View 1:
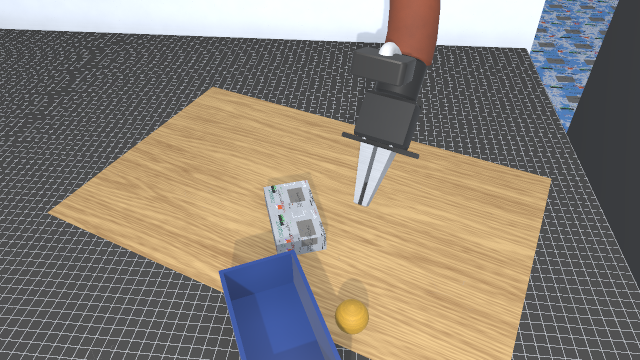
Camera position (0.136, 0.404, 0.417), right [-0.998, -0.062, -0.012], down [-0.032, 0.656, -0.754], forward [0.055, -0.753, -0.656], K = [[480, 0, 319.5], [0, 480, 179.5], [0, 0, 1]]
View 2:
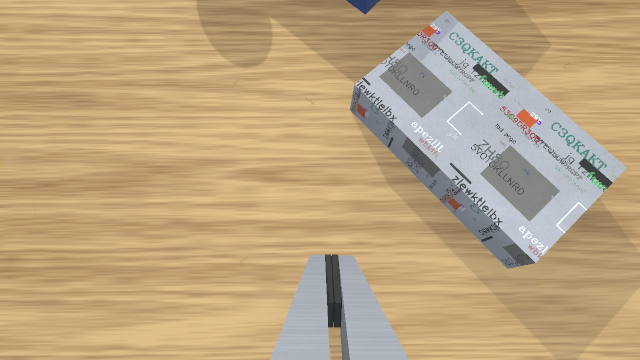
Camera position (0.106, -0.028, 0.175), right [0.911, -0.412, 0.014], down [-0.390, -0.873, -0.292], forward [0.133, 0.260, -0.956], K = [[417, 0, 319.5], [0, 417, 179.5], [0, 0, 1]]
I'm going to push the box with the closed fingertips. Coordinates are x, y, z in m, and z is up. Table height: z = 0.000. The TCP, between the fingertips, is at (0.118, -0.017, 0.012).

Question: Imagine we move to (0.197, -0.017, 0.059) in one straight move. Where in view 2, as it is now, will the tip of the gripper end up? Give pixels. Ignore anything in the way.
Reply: (572, 143)

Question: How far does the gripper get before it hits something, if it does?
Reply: All the way
